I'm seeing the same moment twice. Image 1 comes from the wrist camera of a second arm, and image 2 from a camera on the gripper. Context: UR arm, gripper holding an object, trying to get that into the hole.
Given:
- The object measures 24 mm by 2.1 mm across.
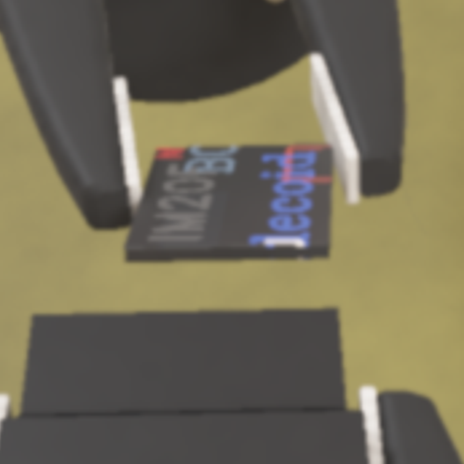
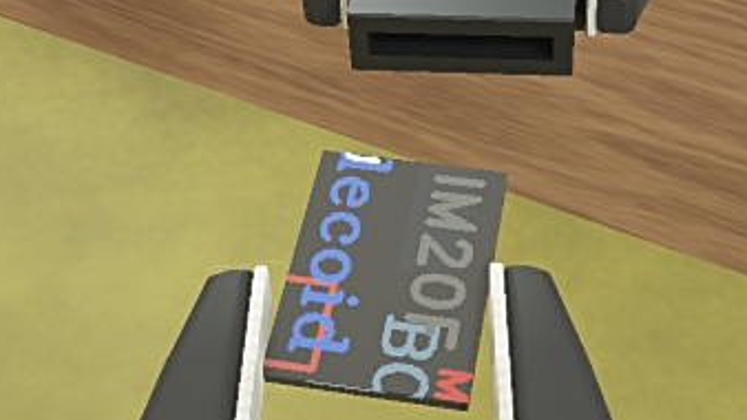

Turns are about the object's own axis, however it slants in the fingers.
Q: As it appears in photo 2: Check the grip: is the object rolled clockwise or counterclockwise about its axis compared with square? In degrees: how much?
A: Counterclockwise, 2°
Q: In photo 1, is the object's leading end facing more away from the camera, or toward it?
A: Toward
